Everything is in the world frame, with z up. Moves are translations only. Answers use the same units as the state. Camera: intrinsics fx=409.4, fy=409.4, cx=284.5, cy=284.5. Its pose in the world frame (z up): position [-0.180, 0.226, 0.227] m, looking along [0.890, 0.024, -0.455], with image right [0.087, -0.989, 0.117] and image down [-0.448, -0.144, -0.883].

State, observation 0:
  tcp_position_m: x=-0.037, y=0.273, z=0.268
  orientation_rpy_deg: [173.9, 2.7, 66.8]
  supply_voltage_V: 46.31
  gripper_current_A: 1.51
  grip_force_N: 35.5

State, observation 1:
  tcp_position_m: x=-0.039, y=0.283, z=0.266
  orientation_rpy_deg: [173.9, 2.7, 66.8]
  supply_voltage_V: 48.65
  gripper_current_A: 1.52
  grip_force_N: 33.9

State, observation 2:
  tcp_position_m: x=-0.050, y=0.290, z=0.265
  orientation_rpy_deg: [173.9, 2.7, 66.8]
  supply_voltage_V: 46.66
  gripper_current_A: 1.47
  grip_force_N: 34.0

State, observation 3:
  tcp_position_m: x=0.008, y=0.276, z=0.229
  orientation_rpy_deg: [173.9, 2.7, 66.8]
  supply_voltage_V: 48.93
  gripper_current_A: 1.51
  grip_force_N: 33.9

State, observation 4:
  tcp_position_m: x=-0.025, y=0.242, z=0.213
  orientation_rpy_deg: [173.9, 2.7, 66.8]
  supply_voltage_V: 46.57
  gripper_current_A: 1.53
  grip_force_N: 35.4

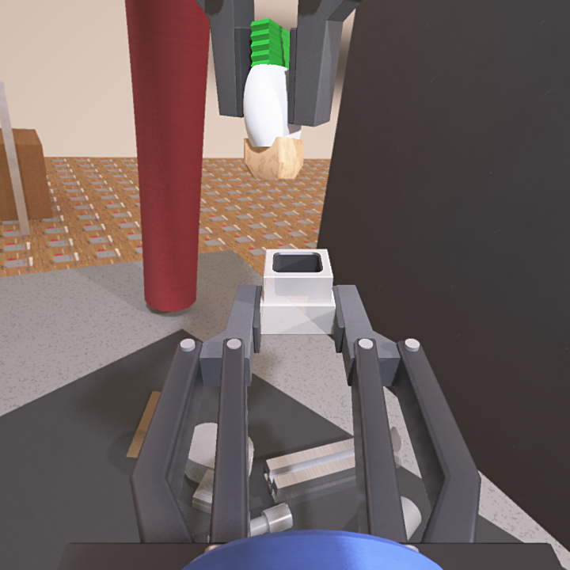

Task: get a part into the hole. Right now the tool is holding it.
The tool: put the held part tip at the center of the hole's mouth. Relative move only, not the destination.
x=-0.003, y=-0.013, z=-0.030
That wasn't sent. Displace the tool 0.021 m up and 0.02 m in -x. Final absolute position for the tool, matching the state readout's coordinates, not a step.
x=-0.045, y=0.242, z=0.234
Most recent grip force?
35.4 N
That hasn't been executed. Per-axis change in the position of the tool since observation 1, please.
x=0.014, y=-0.041, z=-0.053
